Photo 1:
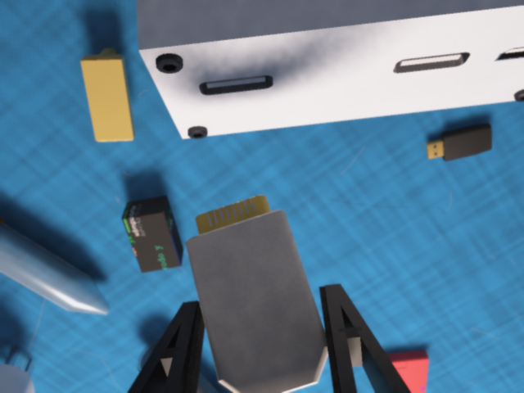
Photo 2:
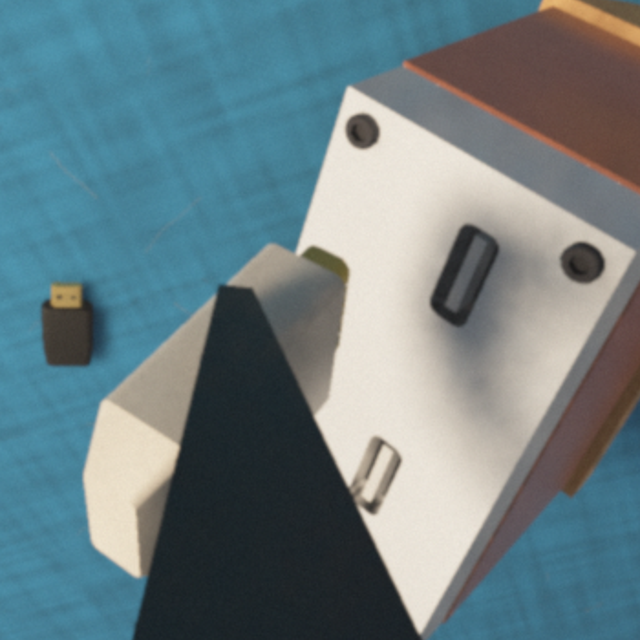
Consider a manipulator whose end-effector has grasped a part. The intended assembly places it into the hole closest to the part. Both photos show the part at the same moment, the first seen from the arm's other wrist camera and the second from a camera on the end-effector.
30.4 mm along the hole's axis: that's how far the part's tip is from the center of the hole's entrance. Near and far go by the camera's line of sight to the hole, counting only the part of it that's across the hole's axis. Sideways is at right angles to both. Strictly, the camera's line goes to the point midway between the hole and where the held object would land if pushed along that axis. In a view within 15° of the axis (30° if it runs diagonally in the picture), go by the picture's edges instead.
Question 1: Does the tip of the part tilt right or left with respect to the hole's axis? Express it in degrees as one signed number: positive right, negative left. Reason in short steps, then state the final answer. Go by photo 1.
Tip at (231, 209)
30 mm back along its center line: (264, 325)
If it were straight, that would be at (243, 331)
The difference has a component of 22.1 px right
At about 4.28 px/mm, that's 22.1 / 4.28 = 5.2 mm
Its back end leans asin(5.2 / 30) = 10° that way, so its tip points left
Answer: -10

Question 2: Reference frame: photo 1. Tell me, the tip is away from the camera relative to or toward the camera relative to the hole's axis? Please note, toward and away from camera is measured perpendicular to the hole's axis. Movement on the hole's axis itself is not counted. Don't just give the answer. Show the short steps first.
Photo 1: tip at (231, 209), hole at (236, 85)
Photo 2: tip at (323, 298), hole at (462, 276)
Let g be the gap along the axis, d the offset away from photo 1's camera, and s the offset to the right in photo 1
s ≈ -4.4 mm
In photo 1 it looks 30.4 mm out along the axis: 0.89 g + 0.46 d + 0.01 s = 30.4
In photo 2 it looks -8.6 mm across the axis (down is positive): -0.93 d + 0.38 s = -8.6
Solving: g = 30.4 mm, d = 7.4 mm
Answer: away

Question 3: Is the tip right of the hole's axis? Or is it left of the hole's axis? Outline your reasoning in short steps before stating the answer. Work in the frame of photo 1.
Tip at (231, 209), hole at (236, 85)
Gap along the axis ≈ 30.4 mm
Pushed straight in, it lands at (221, 100)
Its miss has a component of 16.8 px left
Scale that way ≈ 3.82 px/mm
Offset = 16.8 / 3.82 = 4.4 mm
Answer: left

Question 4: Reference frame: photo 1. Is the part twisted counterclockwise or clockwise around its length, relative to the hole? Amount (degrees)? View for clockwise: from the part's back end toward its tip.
counterclockwise, 5°

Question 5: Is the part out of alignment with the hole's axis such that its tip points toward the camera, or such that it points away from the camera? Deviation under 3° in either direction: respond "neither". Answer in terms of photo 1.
away

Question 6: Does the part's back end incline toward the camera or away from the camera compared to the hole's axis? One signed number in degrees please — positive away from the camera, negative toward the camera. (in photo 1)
-8
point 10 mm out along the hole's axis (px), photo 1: (240, 121)
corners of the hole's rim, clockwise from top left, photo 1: (197, 82), (272, 74), (273, 88), (201, 96)
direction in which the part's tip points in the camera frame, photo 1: [-0.28, -0.88, 0.39]
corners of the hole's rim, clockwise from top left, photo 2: (463, 218), (503, 242), (462, 332), (425, 307)
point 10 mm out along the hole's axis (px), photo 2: (430, 299)
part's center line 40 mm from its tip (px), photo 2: (142, 494)
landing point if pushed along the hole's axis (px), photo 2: (435, 230)
